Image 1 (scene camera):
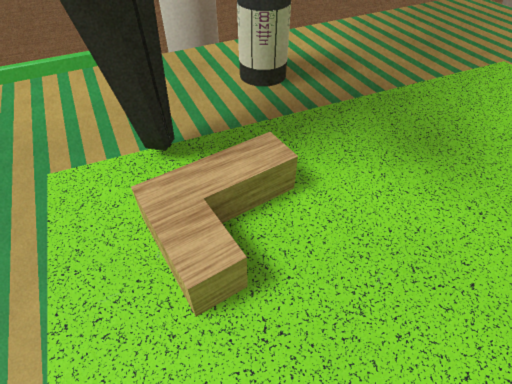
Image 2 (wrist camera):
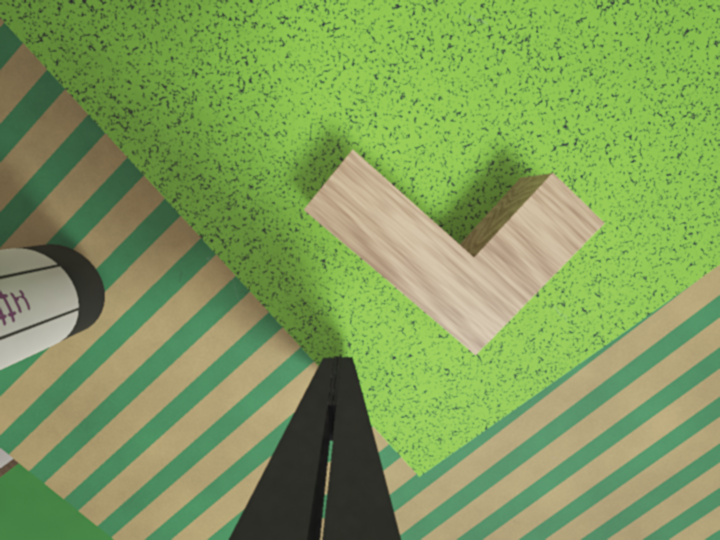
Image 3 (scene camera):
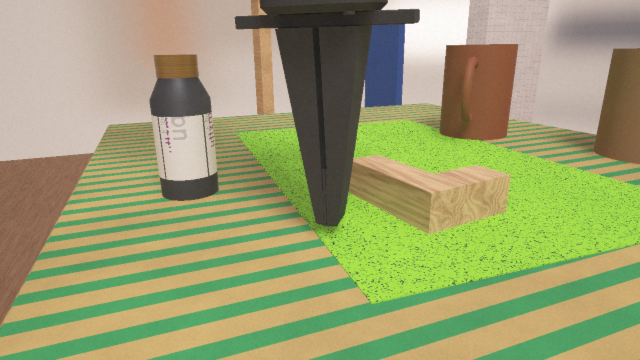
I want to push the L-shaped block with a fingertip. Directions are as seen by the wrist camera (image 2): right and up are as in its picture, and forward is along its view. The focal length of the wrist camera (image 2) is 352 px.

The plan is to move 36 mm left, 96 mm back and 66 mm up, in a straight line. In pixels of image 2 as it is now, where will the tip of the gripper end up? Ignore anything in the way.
[80, 131]

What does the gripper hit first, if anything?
Nothing
